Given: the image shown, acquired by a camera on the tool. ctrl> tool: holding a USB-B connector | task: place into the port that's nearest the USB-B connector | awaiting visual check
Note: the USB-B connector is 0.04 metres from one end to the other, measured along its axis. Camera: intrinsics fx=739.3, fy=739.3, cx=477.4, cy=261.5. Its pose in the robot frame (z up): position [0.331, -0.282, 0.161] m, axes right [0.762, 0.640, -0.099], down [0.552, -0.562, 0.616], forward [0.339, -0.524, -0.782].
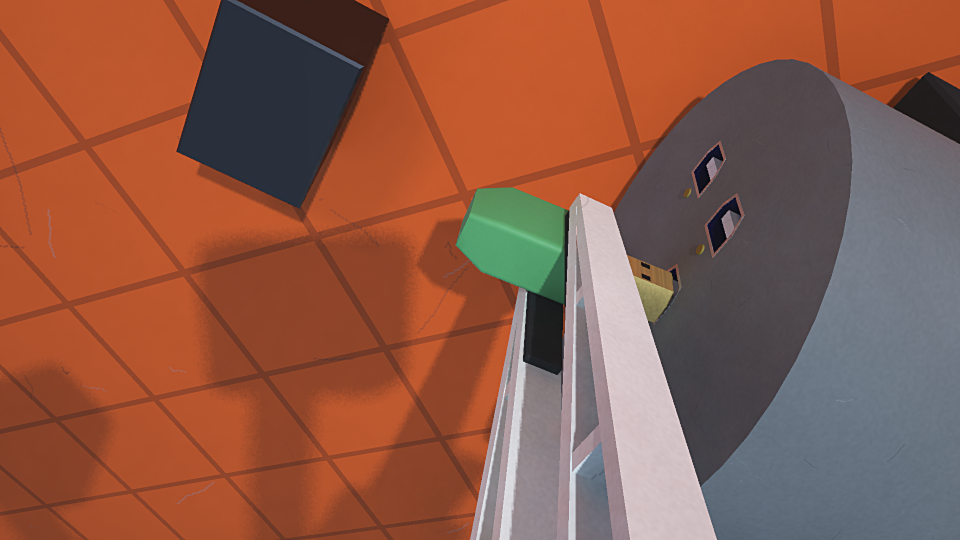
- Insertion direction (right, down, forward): [0.90, 0.39, 0.19]
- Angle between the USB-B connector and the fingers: 93.3°
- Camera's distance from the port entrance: 14.5 cm
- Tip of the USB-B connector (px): [663, 296]
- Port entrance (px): [665, 291]
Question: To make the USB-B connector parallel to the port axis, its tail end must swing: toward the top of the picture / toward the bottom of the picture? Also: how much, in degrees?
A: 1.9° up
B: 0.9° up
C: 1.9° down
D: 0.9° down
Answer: A
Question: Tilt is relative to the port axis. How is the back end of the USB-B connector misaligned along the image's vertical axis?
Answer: Tilted down
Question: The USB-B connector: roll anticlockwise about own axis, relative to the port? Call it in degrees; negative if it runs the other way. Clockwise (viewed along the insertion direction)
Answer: 0.0
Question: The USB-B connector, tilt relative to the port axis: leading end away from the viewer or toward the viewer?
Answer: Toward
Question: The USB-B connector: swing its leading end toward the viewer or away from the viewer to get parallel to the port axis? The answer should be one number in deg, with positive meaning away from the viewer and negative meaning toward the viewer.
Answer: 4.9
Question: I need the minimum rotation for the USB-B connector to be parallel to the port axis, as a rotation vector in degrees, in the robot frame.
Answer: [-1, 3, -4]
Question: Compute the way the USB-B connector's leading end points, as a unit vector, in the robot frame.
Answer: [0.94, 0.33, 0.05]
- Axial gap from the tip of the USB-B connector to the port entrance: 0.6 mm
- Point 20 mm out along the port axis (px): [572, 250]
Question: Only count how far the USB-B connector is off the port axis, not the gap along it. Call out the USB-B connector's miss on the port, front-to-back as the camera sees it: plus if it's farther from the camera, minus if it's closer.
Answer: -1.5 mm
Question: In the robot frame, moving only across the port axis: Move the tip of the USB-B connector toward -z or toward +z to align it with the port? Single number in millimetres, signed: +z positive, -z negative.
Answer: -1.8
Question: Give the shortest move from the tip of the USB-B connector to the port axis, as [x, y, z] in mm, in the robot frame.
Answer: [0.0, 0.0, -1.8]
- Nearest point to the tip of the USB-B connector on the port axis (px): [662, 290]
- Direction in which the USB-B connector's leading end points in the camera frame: [0.92, 0.37, 0.10]
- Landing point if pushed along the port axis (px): [666, 297]
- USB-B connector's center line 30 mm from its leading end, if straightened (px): [521, 233]
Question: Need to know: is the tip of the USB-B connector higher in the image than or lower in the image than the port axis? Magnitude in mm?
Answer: Lower, 1.0 mm
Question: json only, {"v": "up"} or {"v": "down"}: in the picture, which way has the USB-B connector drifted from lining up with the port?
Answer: {"v": "down"}
